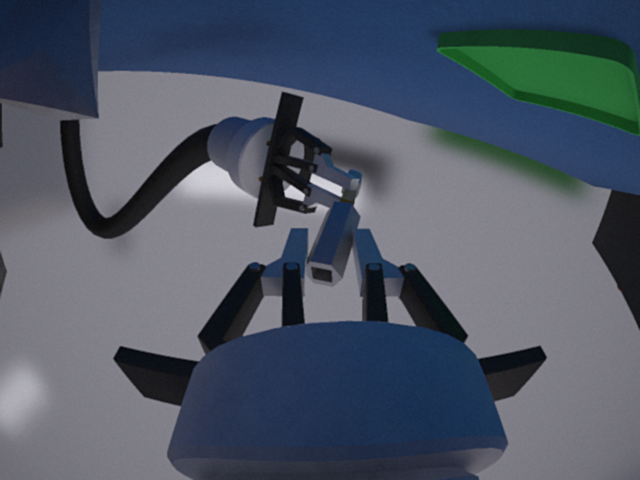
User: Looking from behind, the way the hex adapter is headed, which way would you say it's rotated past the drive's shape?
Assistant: Counterclockwise.
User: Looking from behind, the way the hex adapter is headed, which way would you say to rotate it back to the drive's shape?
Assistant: Clockwise.
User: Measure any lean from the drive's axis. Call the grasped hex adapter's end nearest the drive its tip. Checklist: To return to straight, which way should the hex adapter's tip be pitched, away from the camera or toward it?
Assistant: The tip should be pitched 26° away from the camera.
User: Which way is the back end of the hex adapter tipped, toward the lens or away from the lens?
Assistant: Away from the lens
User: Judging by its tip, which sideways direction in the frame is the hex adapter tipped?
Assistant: Right
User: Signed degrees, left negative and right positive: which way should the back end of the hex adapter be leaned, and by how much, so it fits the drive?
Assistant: +2°
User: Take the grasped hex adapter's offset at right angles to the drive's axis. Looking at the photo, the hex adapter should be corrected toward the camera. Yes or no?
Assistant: No
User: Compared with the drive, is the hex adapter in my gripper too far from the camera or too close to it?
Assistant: It's too close to the camera.
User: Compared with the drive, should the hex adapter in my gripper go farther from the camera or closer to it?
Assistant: It should go farther from the camera.
